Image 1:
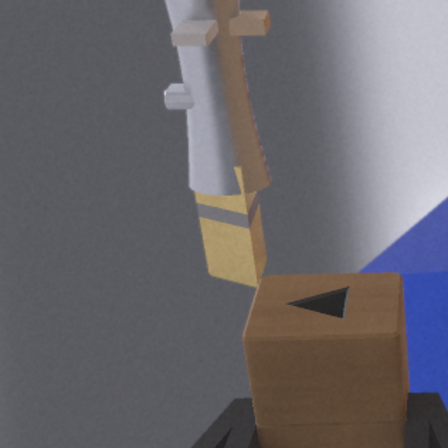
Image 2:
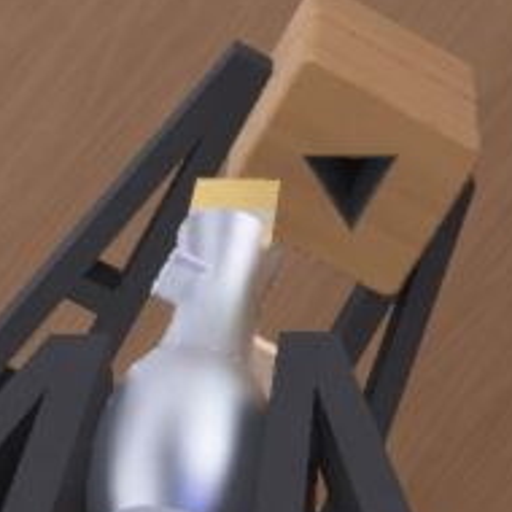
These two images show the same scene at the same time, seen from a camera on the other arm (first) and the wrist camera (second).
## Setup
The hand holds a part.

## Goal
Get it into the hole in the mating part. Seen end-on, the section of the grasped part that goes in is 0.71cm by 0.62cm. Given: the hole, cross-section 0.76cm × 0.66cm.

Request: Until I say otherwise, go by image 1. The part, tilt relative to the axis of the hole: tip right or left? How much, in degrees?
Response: 0°

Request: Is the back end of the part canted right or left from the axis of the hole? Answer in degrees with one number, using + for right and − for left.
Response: 0

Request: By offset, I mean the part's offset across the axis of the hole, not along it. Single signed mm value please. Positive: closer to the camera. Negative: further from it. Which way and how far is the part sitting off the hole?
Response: 2.8

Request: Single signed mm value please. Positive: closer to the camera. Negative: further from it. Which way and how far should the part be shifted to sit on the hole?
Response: -2.8
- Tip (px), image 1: [245, 275]
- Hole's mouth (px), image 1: [326, 302]
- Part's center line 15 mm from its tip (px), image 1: [225, 150]
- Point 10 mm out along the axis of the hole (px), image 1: [318, 227]
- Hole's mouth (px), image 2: [350, 181]
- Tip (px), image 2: [239, 200]
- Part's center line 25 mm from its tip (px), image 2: [216, 323]
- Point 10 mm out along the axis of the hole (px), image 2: [347, 223]
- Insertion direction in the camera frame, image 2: [-0.08, -0.47, 0.88]
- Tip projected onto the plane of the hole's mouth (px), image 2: [244, 174]
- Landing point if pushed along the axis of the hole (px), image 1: [252, 320]

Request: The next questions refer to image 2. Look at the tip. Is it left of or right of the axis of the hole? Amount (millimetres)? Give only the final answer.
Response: 9.5 mm left

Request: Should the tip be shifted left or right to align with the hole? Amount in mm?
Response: 9.5 mm right
